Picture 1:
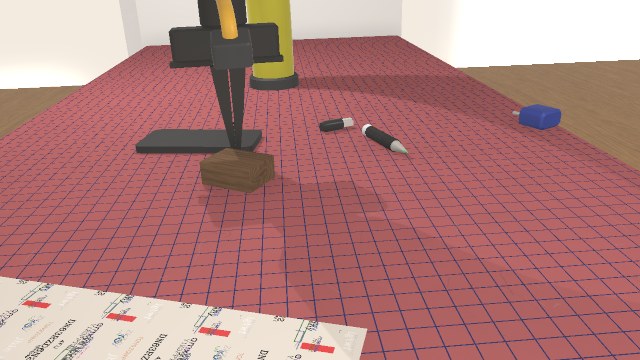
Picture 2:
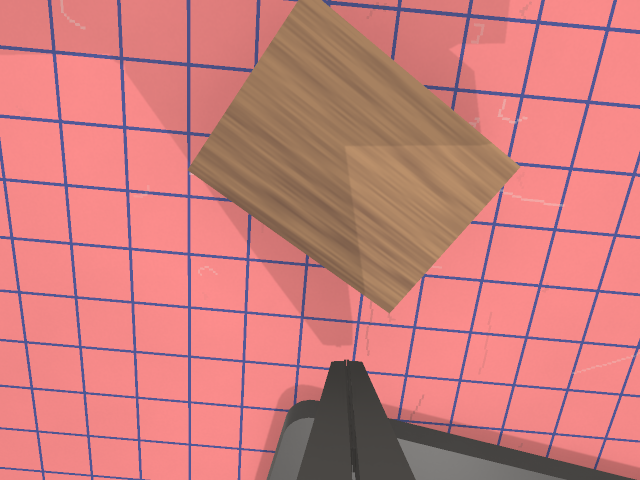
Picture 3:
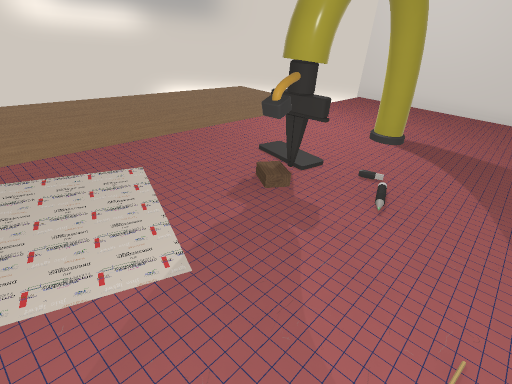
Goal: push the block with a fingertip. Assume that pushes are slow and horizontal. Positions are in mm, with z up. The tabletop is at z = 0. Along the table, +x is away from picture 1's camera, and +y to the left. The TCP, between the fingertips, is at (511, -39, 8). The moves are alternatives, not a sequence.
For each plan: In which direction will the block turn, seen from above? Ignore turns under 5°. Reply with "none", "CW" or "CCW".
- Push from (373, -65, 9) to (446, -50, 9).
CCW
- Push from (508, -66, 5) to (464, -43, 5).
CCW
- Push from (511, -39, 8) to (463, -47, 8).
CCW
